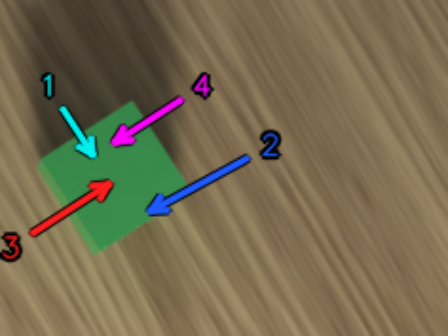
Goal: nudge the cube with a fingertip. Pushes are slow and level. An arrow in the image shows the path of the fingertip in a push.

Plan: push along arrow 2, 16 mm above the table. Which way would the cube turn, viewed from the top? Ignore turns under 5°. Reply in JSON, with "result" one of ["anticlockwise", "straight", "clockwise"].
{"result": "clockwise"}
